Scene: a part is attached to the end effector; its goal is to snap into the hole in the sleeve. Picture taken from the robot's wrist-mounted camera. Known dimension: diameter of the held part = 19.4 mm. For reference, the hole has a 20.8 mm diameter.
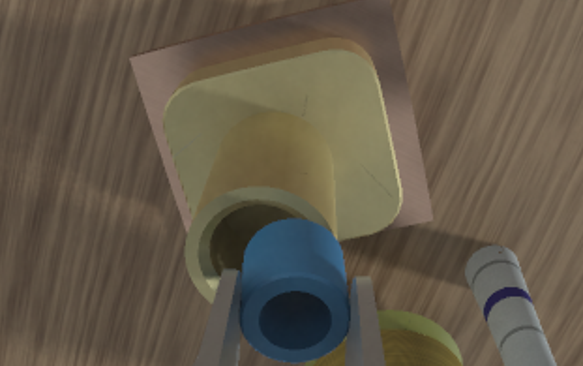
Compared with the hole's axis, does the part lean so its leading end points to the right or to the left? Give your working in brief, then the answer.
Leading end at [293, 262]
10 mm back along its center line: [294, 291]
If it were straight, that would be at [291, 289]
The difference has a component of 2.9 px to the right
At about 5.5 px/mm, that's 2.9 / 5.5 = 0.5 mm
Its tail end leans asin(0.5 / 10) = 3° that way, so its leading end points to the left
Answer: left

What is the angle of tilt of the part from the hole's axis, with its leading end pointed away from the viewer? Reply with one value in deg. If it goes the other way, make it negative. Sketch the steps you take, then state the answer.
Leading end at [293, 262]
10 mm back along its center line: [294, 291]
If it were straight, that would be at [291, 289]
The difference has a component of 2.1 px away from the viewer
At about 4.72 px/mm, that's 2.1 / 4.72 = 0.4 mm
Its tail end leans asin(0.4 / 10) = 2° that way, so its leading end points toward the viewer
Answer: -2

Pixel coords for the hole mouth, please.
[260, 257]

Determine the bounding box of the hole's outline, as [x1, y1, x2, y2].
[208, 209, 313, 302]

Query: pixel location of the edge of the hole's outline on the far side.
[256, 302]

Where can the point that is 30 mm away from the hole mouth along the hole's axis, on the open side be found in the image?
[247, 346]

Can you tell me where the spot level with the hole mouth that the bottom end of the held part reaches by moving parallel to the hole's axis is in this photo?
[293, 259]
